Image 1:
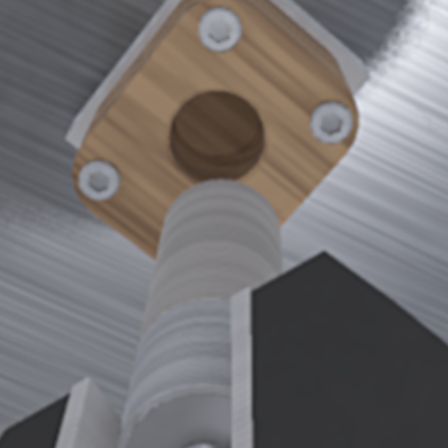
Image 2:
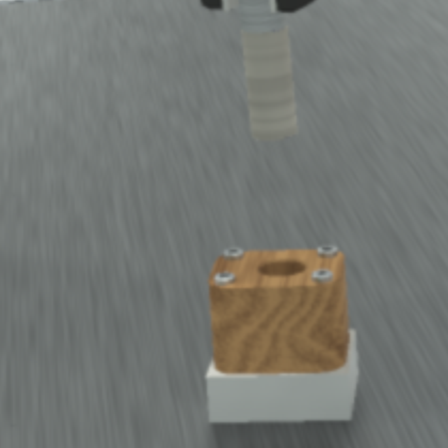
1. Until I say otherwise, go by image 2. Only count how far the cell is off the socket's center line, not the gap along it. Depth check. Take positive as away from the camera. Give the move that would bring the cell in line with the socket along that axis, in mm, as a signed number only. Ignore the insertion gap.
+0.9

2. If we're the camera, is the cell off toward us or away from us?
toward us

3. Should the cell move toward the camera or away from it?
away

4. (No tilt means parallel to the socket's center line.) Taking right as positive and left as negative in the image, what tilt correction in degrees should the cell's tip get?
-2°

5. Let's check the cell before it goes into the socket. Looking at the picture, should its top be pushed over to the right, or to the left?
Right

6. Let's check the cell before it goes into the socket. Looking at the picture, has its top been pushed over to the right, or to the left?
Left
